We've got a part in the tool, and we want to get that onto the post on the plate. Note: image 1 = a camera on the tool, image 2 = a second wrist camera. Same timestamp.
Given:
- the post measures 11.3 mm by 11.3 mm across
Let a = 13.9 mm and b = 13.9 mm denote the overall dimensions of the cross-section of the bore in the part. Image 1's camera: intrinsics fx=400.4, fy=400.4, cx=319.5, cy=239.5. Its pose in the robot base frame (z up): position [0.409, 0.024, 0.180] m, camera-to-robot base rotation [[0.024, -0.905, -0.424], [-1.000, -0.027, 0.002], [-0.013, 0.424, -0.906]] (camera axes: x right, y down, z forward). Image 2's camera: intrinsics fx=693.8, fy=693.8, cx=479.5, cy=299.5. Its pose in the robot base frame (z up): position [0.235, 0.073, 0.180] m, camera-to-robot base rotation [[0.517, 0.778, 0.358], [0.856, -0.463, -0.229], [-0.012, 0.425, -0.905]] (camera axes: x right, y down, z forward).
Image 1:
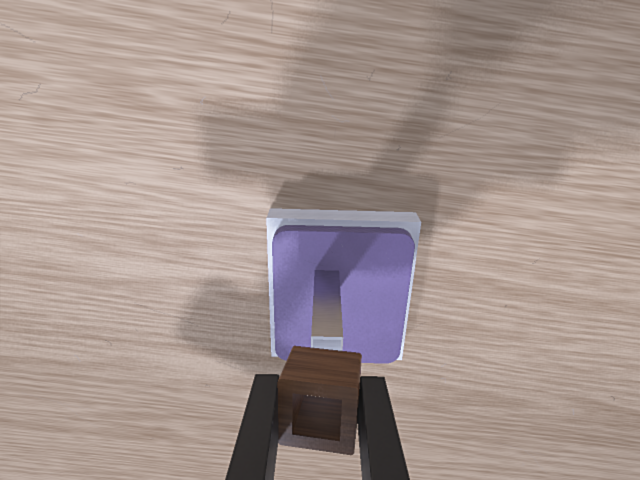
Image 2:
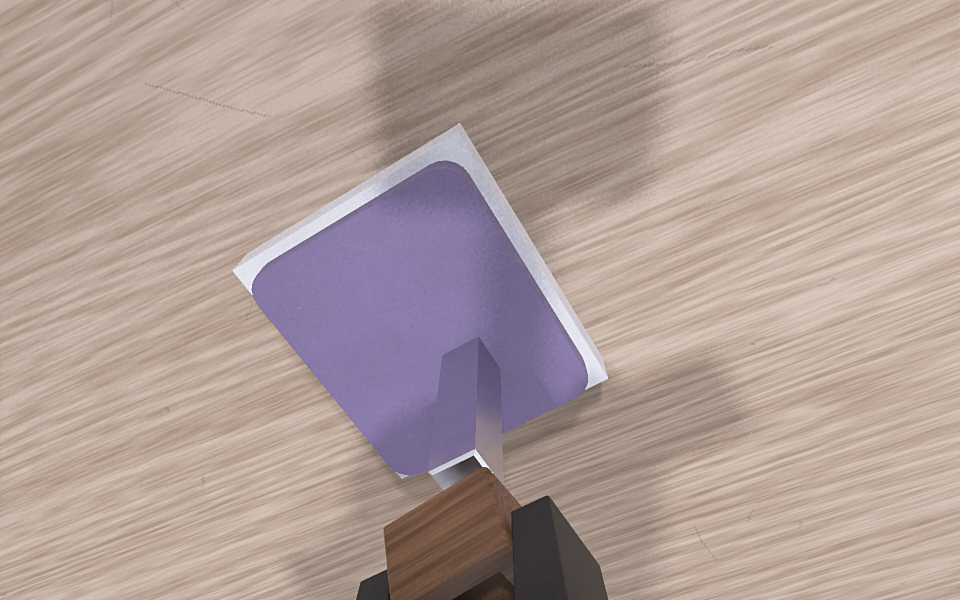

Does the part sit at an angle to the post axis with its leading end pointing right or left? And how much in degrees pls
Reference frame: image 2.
Left, 12°
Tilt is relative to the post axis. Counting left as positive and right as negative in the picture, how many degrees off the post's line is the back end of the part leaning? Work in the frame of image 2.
-12°
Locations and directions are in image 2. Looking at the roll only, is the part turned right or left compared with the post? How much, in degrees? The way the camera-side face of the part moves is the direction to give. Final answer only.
Left, 1°
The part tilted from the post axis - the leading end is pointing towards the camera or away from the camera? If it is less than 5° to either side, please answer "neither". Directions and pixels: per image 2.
neither
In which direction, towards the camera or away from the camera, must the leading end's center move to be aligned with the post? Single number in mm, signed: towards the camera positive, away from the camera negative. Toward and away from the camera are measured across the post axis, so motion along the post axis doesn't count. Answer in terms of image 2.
-0.2
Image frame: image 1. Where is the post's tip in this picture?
[326, 350]
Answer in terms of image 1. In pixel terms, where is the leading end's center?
[325, 379]
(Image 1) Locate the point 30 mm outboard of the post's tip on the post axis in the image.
[327, 421]
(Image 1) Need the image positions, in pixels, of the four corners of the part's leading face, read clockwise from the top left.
[292, 344], [362, 352], [358, 412], [291, 404]
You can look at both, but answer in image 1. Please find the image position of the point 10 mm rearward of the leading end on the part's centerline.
[320, 398]
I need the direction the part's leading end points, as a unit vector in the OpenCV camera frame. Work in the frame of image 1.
[0.16, -0.26, 0.95]
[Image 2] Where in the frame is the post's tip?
[465, 482]
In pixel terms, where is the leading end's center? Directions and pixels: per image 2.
[465, 529]
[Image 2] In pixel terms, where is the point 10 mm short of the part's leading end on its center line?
[475, 573]
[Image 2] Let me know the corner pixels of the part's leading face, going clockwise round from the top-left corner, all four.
[380, 527], [485, 463], [544, 531], [447, 589]
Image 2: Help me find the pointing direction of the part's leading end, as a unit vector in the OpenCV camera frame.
[-0.20, -0.47, 0.86]
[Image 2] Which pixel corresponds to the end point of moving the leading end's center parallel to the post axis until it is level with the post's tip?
[467, 481]
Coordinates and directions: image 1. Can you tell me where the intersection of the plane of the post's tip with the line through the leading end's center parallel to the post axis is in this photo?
[325, 350]
